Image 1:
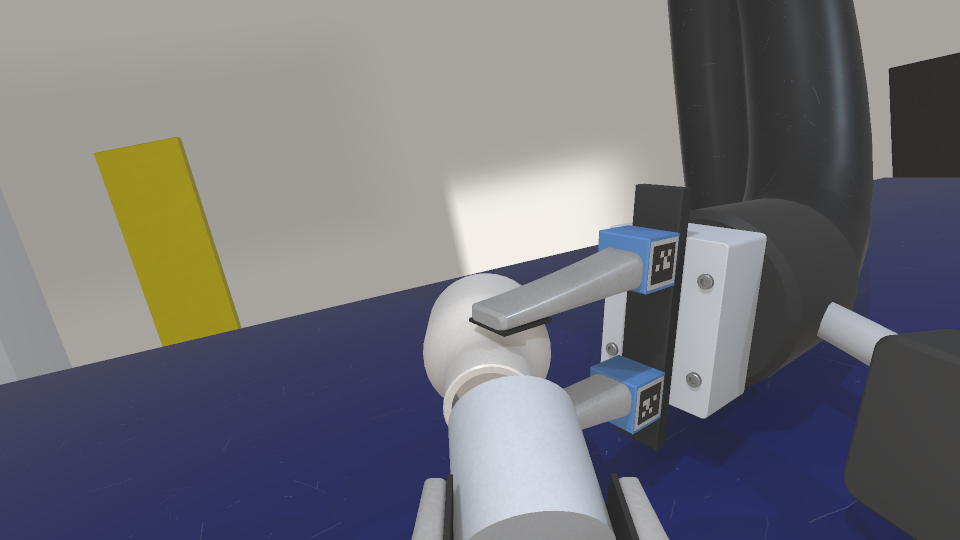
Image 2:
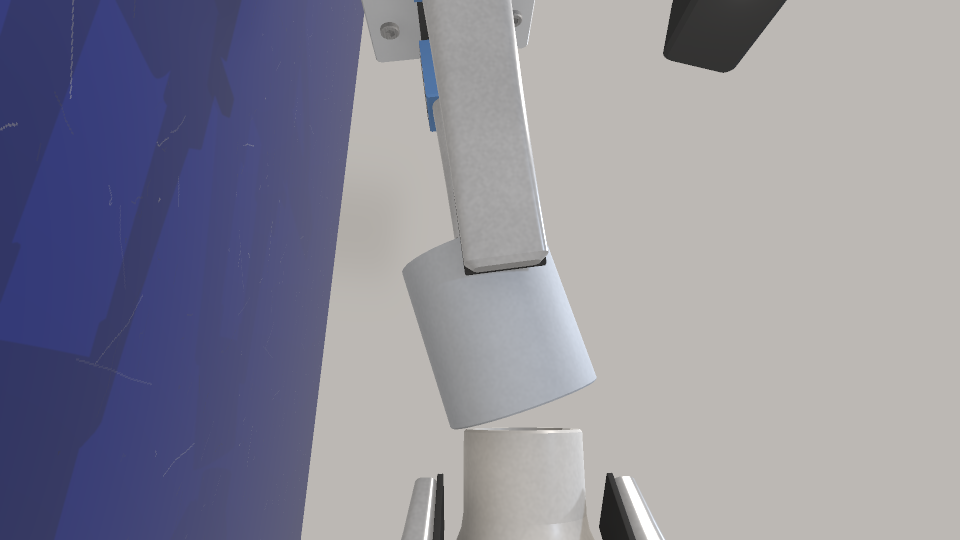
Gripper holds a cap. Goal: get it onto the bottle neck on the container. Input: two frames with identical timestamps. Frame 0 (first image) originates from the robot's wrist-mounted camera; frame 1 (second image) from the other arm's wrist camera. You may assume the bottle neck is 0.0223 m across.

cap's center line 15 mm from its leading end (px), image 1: [522, 480]
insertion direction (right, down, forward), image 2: [0.00, 0.96, -0.27]
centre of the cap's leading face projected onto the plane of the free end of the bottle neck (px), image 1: [510, 409]
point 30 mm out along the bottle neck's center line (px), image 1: [497, 497]
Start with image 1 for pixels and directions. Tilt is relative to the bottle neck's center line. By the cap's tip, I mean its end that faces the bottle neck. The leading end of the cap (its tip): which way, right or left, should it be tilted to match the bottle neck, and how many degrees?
Right, 2°
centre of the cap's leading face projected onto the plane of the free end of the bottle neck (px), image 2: [524, 429]
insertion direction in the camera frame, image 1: [-0.02, -0.25, 0.97]
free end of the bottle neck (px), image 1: [491, 409]
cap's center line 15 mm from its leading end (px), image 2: [497, 325]
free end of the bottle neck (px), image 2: [522, 428]
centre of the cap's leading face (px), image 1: [511, 420]
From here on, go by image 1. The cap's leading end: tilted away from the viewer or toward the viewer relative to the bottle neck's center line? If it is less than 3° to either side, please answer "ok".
toward
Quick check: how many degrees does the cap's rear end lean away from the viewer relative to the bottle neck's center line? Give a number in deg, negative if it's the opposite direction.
19
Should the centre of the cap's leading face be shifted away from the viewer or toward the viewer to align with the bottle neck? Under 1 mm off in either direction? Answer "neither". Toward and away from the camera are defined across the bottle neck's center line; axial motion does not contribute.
neither
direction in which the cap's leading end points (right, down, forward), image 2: [0.32, 0.93, -0.18]
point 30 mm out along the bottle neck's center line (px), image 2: [518, 276]
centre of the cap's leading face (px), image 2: [523, 402]
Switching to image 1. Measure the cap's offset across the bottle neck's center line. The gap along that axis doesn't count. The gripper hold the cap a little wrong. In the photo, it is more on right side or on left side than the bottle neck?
Right side
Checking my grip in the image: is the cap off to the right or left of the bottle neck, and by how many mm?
Right, 4 mm
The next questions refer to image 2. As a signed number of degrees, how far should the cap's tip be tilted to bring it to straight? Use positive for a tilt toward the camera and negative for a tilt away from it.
+7°
